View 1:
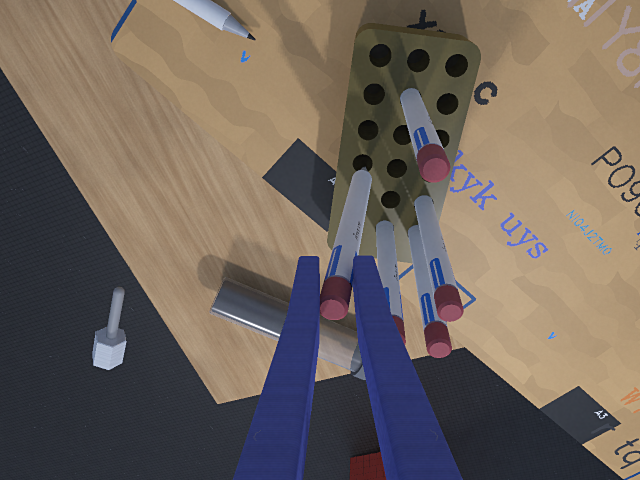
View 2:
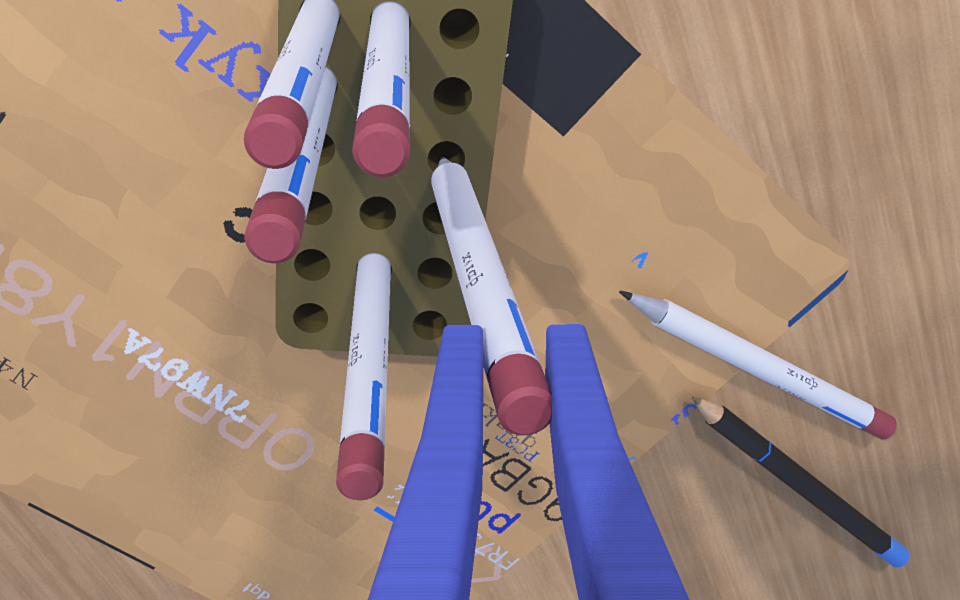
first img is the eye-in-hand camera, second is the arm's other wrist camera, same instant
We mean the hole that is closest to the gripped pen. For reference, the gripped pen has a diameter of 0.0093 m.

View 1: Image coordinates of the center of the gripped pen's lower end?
x=364, y=167
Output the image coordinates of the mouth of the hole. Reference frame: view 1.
x=362, y=163
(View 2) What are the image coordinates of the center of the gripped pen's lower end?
x=442, y=158
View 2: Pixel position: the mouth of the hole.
x=446, y=159
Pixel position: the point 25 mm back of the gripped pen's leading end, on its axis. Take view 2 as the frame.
x=454, y=193
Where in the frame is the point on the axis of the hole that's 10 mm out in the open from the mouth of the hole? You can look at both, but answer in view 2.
x=447, y=172
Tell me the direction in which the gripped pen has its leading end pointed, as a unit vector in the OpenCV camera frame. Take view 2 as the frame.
[-0.15, -0.47, 0.87]
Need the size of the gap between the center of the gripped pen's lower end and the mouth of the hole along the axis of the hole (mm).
2.0 mm
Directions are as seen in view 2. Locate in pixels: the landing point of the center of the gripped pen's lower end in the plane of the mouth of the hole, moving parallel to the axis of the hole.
x=442, y=155
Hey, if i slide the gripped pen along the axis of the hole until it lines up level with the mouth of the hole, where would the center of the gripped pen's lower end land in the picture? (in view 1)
x=364, y=165
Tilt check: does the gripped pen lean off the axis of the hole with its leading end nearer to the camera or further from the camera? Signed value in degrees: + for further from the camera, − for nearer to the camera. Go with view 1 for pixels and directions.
-1
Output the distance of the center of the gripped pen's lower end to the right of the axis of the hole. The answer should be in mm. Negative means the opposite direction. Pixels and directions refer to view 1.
1.1
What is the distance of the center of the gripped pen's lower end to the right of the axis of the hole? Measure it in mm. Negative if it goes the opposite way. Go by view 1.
1.1
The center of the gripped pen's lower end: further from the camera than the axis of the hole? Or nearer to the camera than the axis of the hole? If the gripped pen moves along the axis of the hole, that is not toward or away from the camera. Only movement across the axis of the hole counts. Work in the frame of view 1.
Further
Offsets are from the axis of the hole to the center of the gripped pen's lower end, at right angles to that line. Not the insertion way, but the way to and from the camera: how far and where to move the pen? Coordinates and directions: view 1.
1.0 mm closer to the camera
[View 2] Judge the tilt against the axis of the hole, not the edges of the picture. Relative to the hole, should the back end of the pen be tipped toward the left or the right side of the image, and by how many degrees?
Toward the left side, 5 degrees
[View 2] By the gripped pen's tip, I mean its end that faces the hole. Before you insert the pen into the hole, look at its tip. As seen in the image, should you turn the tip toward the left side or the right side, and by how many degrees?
The right side, 5 degrees
